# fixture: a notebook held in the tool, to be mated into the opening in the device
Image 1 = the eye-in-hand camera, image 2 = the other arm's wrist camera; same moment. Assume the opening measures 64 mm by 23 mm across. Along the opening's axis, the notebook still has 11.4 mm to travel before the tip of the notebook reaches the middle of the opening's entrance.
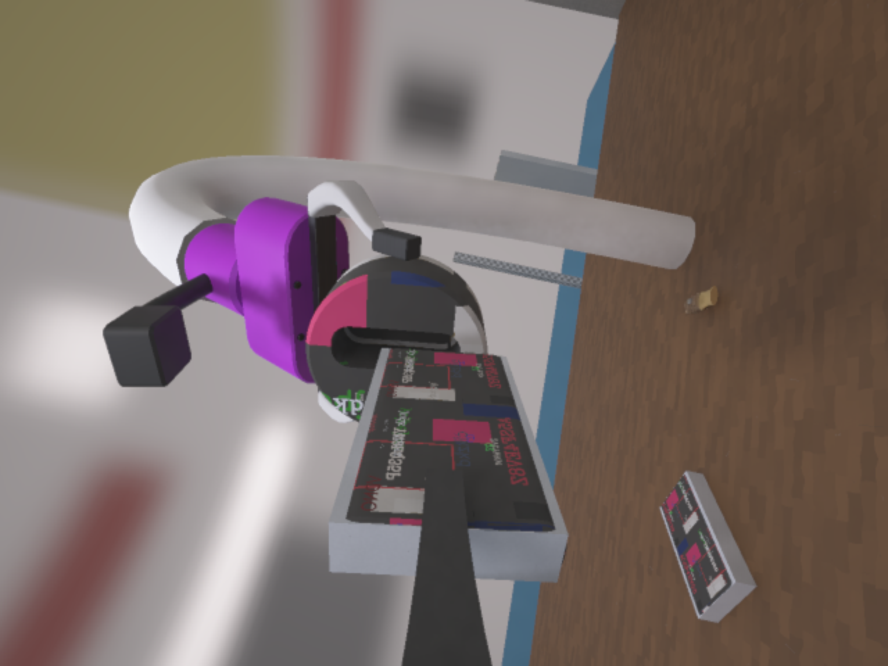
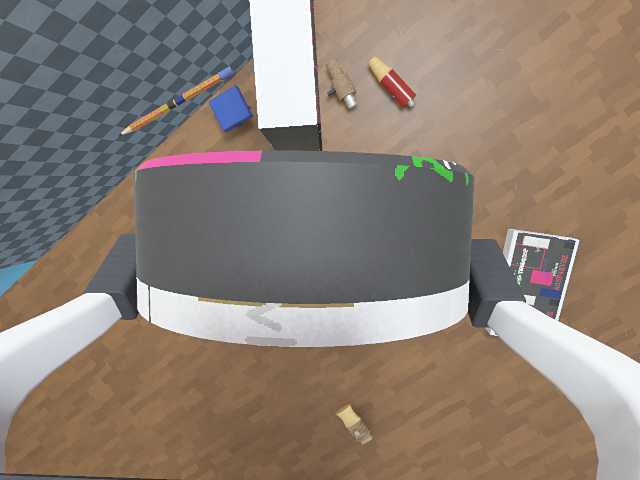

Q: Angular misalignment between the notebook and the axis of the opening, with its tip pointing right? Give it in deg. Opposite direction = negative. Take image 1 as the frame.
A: -1
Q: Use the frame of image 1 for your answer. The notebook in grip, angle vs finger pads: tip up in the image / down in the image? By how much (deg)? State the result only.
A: up, 2 degrees
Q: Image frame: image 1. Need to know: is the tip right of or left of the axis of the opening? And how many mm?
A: right, 24.2 mm
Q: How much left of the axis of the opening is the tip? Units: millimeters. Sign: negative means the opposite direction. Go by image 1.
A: -24.2
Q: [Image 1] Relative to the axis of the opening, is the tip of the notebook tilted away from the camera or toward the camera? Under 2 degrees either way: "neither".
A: away
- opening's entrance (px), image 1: (395, 350)
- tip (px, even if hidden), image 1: (444, 367)
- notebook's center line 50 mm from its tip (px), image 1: (445, 427)
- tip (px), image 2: (296, 145)
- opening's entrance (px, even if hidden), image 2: (285, 172)
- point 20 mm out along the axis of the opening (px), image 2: (286, 101)
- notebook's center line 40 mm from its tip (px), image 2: (288, 28)
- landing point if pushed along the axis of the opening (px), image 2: (296, 178)
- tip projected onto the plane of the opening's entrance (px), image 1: (444, 356)
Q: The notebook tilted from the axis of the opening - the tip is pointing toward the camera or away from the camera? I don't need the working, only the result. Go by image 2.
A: toward
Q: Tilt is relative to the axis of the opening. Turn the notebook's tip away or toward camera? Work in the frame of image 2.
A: away
